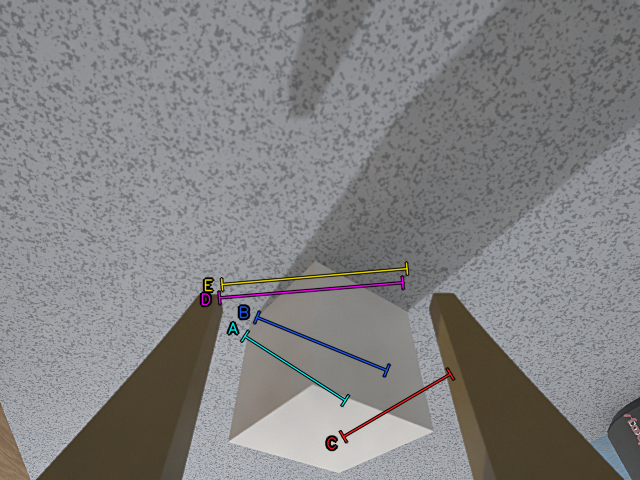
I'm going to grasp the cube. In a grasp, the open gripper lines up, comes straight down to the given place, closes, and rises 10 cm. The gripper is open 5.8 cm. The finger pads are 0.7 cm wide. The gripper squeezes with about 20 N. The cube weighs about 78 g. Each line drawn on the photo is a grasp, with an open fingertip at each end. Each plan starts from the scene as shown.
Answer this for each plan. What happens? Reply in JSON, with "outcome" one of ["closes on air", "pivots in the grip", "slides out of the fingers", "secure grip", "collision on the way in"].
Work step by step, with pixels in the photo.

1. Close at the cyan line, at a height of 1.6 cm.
Open fingertips: (244, 336) and (345, 400)
Way in: clear.
The fingers overlap it by 2.8 cm from their tips.
Width at the pads: 4.6 cm
Once gripped, the pads press on it about 5° from head-on.
Weight: about 78 g
Center of mass: (327, 369), 1.7 cm horizontally from the middle of where it's gripped
The pads can hold that.
Answer: {"outcome": "secure grip"}

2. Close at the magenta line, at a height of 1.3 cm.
Open fingertips: (219, 297) and (402, 282)
Way in: clear.
The fingers overlap it by 3.1 cm from their tips.
They meet a corner or a slope.
That's too steep for friction to hold.
Answer: {"outcome": "slides out of the fingers"}
